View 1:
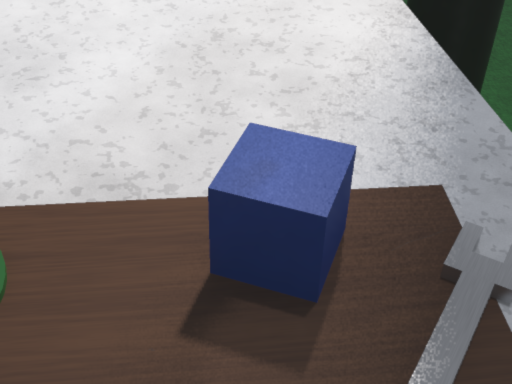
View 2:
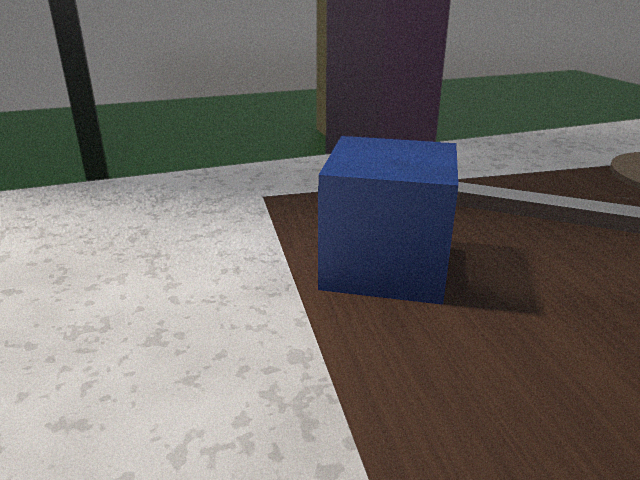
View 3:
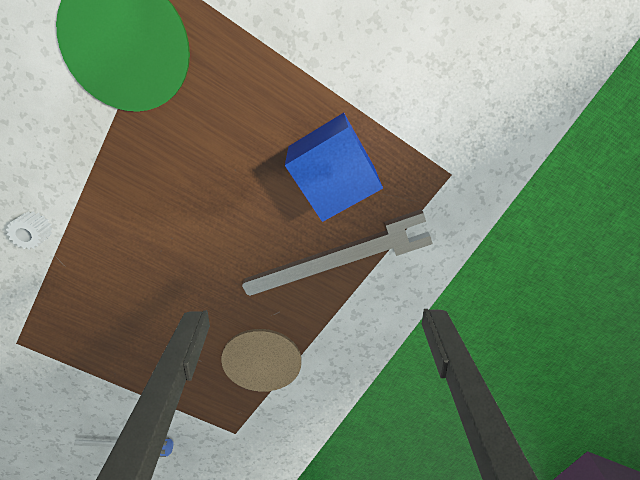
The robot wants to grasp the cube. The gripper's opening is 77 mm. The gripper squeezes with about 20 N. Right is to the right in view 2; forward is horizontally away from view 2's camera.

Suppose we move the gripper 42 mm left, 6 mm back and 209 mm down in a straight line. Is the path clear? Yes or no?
Yes
